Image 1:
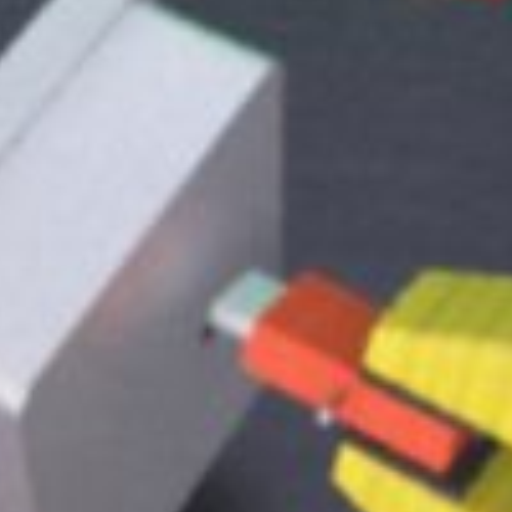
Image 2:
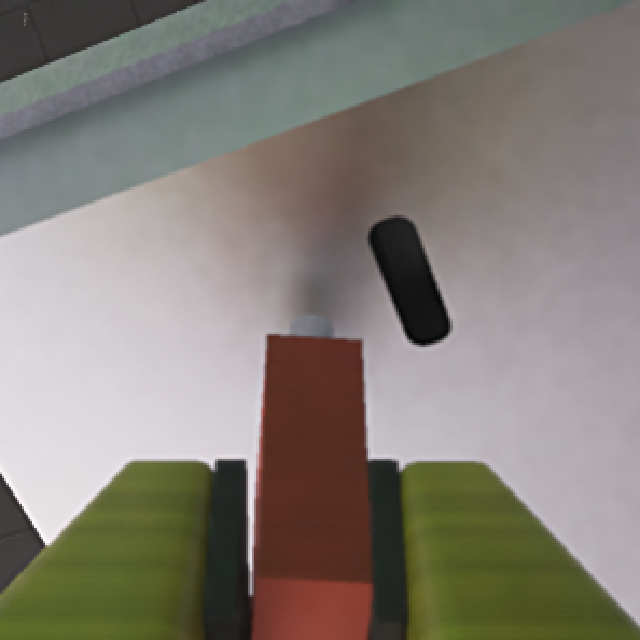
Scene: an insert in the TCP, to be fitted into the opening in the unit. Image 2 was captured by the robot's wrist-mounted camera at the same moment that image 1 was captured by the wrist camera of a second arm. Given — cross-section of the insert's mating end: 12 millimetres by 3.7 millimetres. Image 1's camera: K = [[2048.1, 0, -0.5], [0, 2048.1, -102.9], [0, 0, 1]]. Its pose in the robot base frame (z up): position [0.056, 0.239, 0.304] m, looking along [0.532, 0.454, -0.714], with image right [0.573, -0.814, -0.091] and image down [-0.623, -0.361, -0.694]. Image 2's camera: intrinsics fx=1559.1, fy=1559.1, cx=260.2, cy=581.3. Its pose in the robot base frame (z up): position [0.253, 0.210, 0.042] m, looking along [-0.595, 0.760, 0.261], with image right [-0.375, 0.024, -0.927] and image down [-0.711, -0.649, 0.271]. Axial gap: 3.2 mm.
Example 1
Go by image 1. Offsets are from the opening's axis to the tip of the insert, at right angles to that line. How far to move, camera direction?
11 mm away from the camera.
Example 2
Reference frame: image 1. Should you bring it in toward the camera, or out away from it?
Out away from it
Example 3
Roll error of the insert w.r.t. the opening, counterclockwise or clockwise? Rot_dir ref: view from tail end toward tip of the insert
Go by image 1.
clockwise
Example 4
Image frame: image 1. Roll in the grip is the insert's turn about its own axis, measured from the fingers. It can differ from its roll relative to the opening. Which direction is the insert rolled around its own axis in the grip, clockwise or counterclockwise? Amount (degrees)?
clockwise, 4°
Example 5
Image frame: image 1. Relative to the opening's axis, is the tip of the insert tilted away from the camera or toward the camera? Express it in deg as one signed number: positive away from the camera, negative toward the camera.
0
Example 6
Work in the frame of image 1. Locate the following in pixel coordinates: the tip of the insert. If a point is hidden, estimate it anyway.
(231, 295)
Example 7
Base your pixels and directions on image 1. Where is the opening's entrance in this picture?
(224, 309)
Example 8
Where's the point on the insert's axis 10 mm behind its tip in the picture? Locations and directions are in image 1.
(296, 329)
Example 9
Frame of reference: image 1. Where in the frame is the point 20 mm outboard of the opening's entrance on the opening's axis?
(352, 376)
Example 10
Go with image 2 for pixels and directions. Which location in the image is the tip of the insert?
(306, 374)
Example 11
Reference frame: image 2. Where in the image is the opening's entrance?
(410, 283)
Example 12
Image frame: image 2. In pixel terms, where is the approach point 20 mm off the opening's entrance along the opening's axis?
(424, 424)
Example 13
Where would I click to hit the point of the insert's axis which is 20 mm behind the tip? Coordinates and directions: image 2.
(306, 525)
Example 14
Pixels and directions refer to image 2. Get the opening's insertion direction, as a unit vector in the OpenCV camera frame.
[0.02, -0.65, 0.76]
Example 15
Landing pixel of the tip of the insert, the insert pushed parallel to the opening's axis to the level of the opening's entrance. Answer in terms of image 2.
(306, 354)
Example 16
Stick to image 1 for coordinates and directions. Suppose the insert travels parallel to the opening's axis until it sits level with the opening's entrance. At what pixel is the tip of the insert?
(210, 284)
